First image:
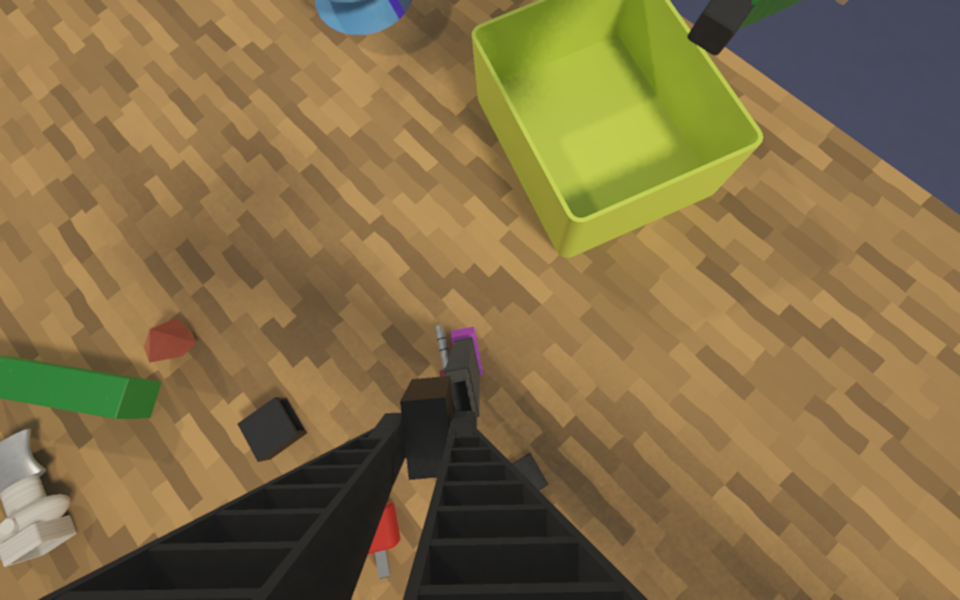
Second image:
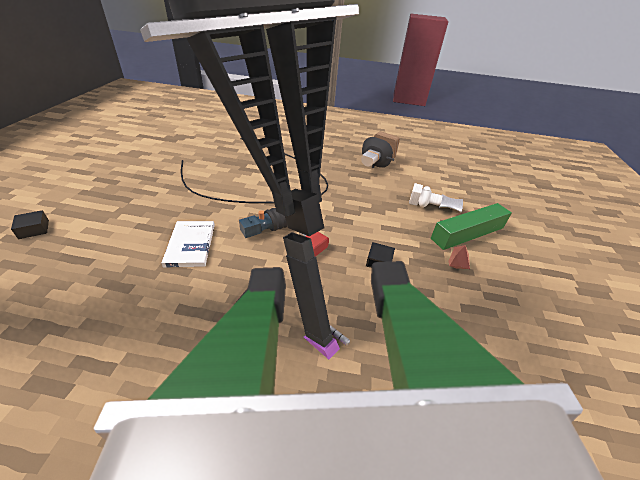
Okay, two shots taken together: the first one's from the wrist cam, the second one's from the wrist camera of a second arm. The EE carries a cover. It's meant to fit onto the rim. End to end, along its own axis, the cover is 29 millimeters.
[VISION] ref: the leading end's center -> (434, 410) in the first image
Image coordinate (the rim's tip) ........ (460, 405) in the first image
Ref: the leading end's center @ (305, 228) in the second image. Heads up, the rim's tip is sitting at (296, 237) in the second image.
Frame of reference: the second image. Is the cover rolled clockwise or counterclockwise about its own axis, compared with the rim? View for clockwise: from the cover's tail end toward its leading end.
Clockwise

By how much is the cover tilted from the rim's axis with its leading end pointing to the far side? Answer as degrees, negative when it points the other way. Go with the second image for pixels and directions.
-1

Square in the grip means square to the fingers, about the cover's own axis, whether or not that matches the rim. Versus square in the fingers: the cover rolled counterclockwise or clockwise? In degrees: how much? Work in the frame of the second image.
Counterclockwise, 4°

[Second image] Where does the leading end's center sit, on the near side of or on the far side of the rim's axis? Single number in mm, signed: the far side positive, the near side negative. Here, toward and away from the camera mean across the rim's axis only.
6

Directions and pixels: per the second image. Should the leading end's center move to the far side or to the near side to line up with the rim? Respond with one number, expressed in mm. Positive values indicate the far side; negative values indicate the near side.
-6
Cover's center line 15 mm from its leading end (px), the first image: (430, 424)
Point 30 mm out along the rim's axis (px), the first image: (456, 430)
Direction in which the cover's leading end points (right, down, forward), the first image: [-0.01, -0.09, 1.00]
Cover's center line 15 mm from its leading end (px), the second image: (301, 211)
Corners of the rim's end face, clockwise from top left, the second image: (282, 237), (291, 232), (311, 238), (302, 244)
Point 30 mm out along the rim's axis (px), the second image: (288, 203)
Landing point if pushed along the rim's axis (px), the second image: (306, 232)
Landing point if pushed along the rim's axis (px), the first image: (435, 408)

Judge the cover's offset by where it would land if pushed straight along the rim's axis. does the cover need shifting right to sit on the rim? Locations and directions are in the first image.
yes

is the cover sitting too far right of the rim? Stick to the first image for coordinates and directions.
no
